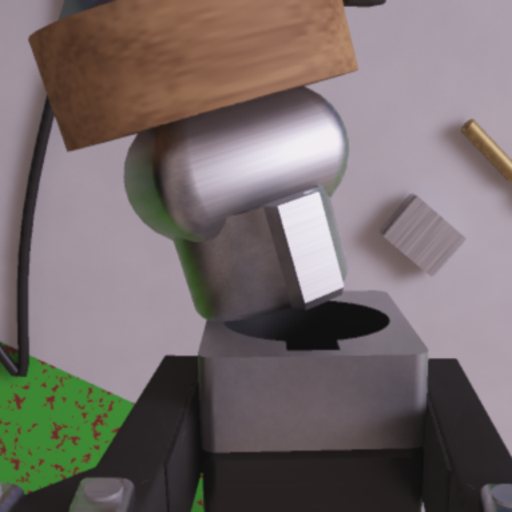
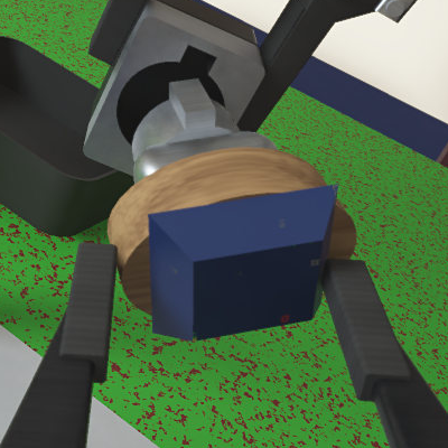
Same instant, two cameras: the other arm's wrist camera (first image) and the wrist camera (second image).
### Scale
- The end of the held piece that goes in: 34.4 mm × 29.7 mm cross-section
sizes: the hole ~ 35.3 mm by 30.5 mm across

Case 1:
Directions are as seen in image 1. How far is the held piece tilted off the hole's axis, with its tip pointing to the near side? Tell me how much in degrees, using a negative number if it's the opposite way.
-1

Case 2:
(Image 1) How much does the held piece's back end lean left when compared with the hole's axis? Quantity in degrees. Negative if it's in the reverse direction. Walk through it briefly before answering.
Tip at [273, 293]
50 mm back along its center line: [193, 18]
If it were straight, that would be at [270, 8]
The difference has a component of 76.9 px left
At about 5.86 px/mm, that's 76.9 / 5.86 = 13.1 mm
Its back end leans asin(13.1 / 50) = 15° that way, so its tip points right
Answer: 15

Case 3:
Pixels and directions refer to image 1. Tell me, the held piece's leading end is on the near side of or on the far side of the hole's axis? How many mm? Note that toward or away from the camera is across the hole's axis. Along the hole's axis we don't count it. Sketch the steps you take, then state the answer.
Image 1: tip at [273, 293], hole at [306, 318]
Image 2: tip at [182, 140], hole at [170, 113]
Let g be the gap along the axis, d the offset away from image 1's camera, and s the offset to the right in image 1
s ≈ -6.0 mm
In image 1 it looks 4.8 mm out along the axis: 0.97 g + 0.25 d + 0.01 s = 4.8
In image 2 it looks 7.5 mm out along the axis: 0.41 g + 0.81 d - 0.41 s = 7.5
Solving: g = 3.9 mm, d = 4.2 mm
Answer: Far side, 4.2 mm

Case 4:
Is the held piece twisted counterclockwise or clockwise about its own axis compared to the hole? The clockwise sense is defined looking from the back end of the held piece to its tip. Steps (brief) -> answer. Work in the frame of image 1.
Across its tip, its midline runs from [207, 319] to [334, 268]
Matched to the hole, that would run from [202, 313] to [345, 273]
So it's rolled about 27° counterclockwise
Answer: Counterclockwise

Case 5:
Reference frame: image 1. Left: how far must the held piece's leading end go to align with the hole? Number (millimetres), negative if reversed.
-6.0

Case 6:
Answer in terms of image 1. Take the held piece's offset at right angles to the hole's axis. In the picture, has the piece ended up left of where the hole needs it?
Yes
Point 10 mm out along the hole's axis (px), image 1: [306, 264]
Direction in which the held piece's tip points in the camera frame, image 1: [0.27, 0.93, 0.26]
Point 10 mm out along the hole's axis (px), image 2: [170, 128]
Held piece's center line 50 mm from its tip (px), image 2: [237, 254]
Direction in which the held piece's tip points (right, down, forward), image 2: [-0.18, -0.59, 0.79]
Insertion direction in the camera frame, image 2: [0.06, -0.51, 0.86]
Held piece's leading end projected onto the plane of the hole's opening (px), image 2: [182, 134]
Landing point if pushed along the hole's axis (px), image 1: [273, 313]

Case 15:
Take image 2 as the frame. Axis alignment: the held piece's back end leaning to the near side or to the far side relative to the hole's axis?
Far side
